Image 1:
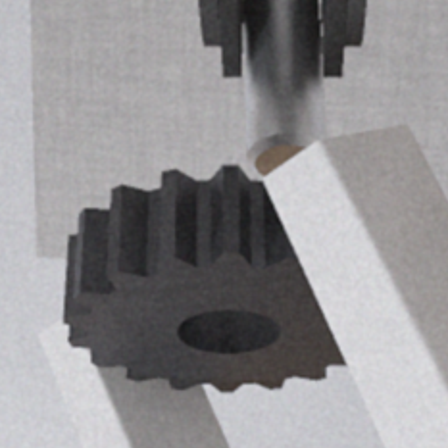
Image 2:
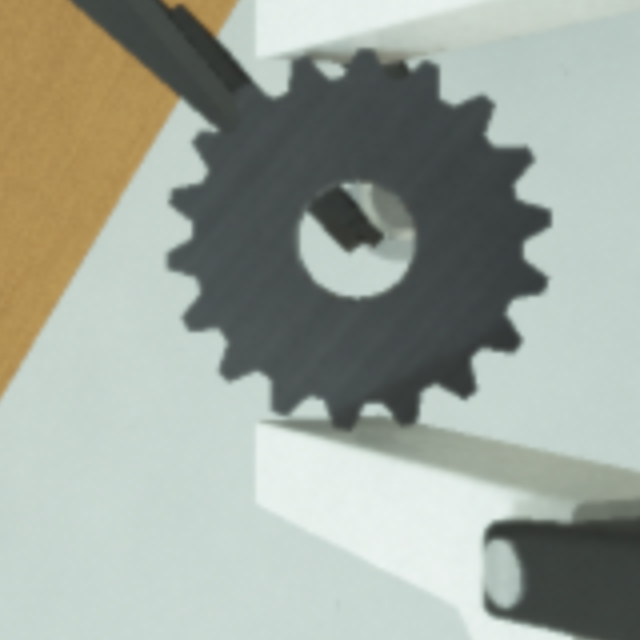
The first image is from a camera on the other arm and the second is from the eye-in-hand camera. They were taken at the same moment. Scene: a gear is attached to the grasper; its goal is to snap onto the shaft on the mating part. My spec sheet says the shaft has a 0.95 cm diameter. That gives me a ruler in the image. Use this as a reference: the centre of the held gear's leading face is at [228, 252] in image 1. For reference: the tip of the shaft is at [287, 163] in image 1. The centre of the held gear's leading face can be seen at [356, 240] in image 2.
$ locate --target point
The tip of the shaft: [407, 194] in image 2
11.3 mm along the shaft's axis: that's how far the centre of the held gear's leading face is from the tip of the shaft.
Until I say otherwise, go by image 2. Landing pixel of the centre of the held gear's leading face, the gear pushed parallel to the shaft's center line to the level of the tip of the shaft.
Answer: [358, 240]
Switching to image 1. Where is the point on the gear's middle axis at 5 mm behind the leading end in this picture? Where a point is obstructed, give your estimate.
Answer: [228, 292]
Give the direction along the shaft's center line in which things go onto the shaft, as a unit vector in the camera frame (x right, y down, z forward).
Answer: [-0.03, -0.90, 0.43]
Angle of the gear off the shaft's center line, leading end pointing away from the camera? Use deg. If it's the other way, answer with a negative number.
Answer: 0
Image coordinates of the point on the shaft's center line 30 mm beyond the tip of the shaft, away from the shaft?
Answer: [296, 406]
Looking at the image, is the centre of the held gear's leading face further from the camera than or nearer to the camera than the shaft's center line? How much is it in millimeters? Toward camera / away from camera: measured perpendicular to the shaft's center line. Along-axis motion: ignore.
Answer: 1 mm further
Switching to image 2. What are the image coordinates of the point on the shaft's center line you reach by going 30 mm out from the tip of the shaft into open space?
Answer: [412, 183]
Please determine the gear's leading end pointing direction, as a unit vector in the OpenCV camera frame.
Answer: [0.17, 0.00, 0.98]
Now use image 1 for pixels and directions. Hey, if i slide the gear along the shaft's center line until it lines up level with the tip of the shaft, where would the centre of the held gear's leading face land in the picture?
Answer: [227, 167]
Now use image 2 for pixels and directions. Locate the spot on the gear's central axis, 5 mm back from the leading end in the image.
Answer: [355, 240]
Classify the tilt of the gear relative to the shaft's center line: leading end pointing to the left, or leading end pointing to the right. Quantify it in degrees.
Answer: 0°
